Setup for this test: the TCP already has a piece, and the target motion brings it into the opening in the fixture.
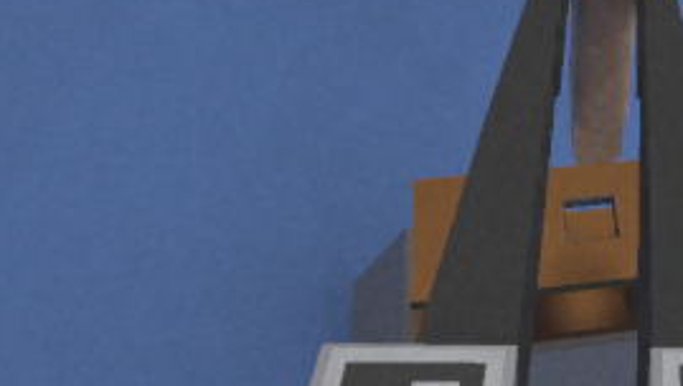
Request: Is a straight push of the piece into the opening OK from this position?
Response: Yes. It's lined up and straight, so push it straight in.

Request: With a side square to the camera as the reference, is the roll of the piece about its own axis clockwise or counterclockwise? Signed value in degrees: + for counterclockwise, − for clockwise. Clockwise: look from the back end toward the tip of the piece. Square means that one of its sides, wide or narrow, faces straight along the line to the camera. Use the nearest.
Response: 9
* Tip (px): (594, 153)
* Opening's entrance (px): (590, 218)
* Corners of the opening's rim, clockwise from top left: (564, 200), (611, 196), (617, 235), (568, 240)
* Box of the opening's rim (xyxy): [564, 196, 617, 240]
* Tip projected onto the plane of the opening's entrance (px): (590, 218)
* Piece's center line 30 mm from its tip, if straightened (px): (601, 37)
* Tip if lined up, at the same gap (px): (594, 153)
